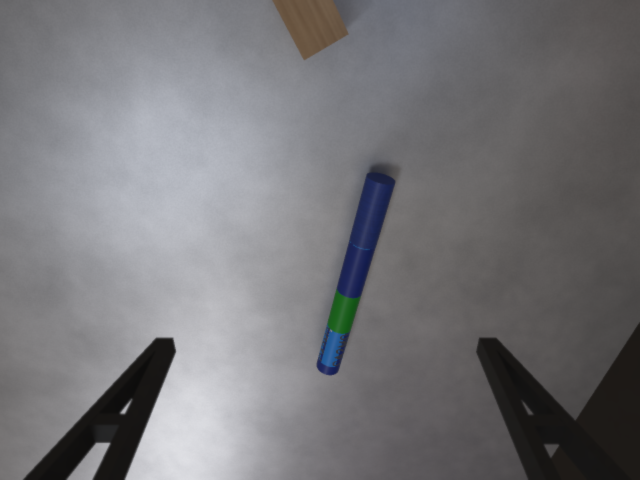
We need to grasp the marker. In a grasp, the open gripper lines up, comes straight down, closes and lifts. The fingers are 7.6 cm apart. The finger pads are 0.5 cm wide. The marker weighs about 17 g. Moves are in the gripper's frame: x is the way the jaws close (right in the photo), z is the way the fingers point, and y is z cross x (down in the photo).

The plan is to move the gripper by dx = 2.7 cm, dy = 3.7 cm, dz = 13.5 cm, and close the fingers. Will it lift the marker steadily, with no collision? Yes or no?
No

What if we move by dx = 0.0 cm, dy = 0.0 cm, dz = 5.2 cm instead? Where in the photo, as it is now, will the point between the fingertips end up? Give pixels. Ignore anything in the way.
[325, 243]

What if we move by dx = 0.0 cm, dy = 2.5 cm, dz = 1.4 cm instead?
[325, 374]

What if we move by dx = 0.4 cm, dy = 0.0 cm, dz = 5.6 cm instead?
[337, 237]

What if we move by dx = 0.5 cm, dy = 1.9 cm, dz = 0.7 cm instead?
[344, 380]

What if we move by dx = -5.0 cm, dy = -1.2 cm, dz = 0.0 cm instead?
[116, 305]

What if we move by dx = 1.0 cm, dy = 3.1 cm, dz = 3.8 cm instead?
[353, 338]

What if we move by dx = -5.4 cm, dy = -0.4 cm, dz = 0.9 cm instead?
[122, 307]
